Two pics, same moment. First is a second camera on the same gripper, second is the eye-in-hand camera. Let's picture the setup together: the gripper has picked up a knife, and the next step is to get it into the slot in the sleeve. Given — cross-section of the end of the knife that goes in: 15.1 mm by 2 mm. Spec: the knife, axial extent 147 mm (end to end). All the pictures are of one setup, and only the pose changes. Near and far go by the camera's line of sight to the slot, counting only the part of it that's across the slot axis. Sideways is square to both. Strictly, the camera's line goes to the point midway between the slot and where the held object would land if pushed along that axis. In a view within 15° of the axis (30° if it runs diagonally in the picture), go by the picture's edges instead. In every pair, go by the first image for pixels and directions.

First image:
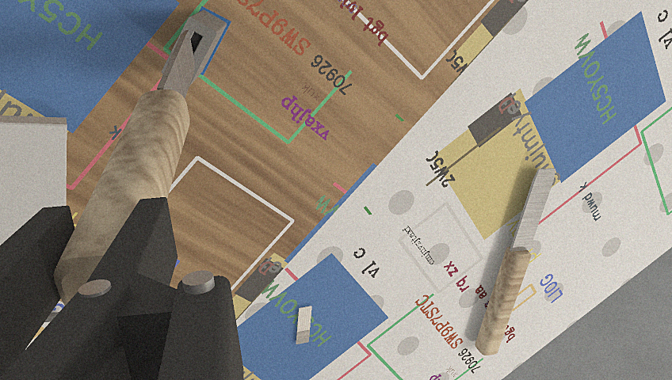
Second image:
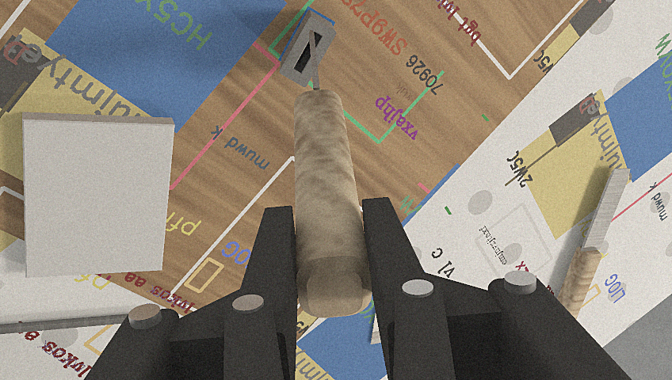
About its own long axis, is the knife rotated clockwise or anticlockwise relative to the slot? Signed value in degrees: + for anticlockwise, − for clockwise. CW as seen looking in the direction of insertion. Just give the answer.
35.1

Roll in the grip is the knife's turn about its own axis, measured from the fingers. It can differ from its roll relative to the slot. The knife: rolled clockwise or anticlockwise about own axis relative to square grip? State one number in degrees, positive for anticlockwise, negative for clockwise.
-0.1

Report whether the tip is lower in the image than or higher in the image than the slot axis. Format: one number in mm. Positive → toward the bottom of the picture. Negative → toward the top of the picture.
-3
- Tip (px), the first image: x=190, y=46

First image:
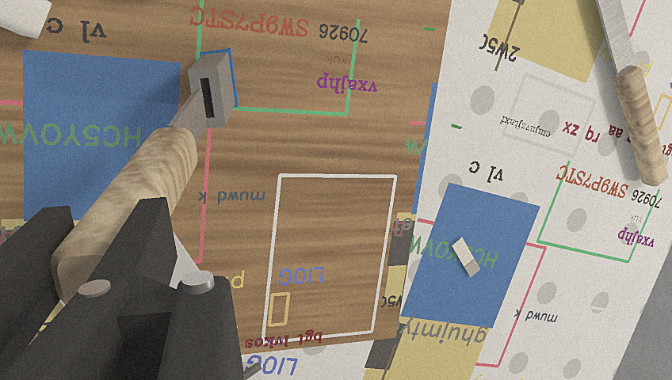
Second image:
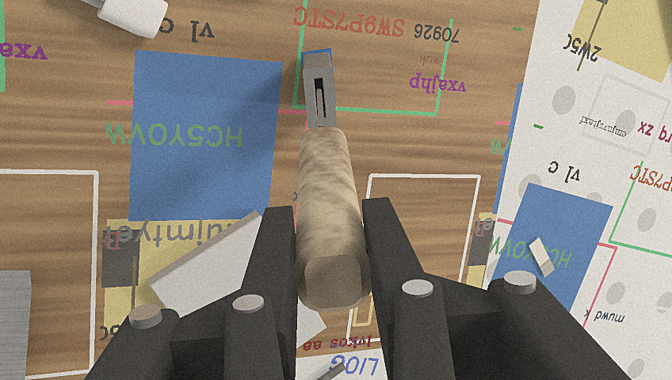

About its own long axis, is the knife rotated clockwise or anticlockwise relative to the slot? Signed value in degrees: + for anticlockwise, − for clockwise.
0.0

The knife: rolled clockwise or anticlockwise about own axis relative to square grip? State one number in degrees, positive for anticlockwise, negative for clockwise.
0.0

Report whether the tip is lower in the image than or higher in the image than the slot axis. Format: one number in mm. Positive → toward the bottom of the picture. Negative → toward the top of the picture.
0
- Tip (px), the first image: x=203, y=104

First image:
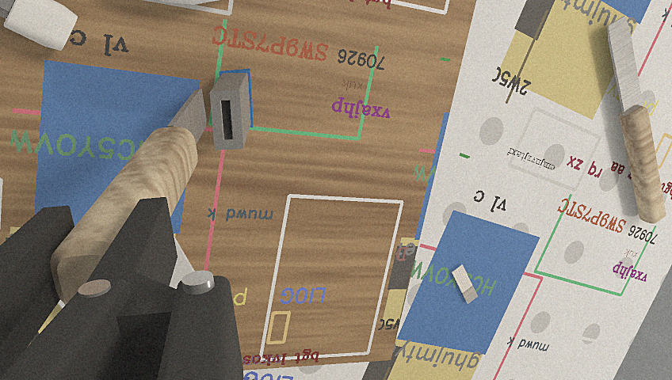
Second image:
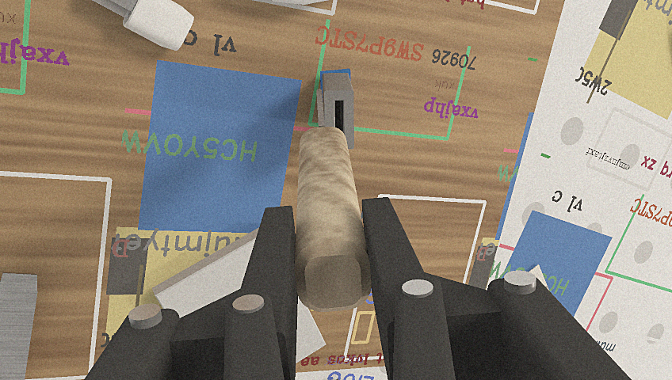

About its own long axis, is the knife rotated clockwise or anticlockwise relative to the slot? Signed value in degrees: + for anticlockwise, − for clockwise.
3.7

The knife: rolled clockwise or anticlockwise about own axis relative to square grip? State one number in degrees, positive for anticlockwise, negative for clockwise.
0.0

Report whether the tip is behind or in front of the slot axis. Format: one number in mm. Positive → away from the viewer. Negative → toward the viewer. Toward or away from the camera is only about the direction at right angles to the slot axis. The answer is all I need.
-3
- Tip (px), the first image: x=203, y=104

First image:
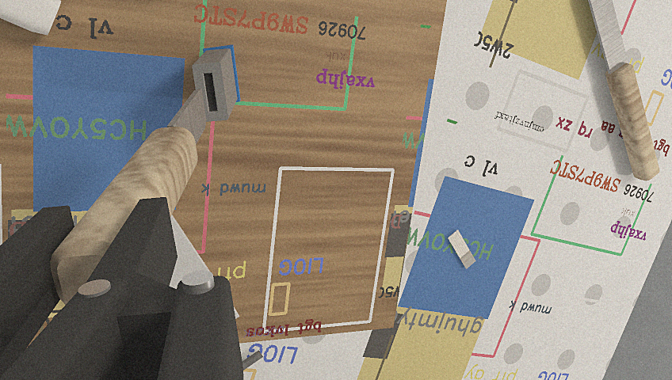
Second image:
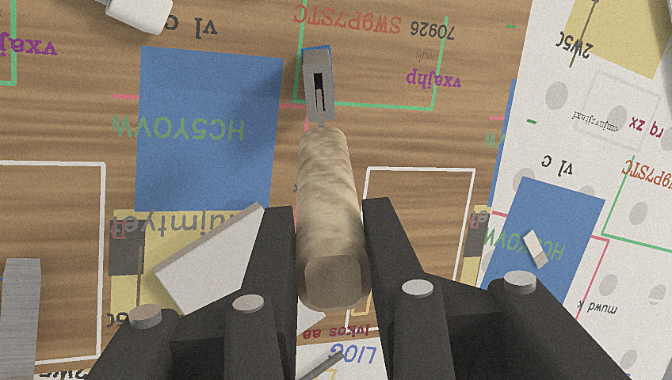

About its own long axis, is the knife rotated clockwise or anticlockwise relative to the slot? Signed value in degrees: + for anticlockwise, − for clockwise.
0.0

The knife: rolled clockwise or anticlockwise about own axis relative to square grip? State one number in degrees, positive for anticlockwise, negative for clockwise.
0.0

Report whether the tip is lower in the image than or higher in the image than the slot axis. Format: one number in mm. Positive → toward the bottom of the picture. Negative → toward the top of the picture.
0
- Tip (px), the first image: x=202, y=104
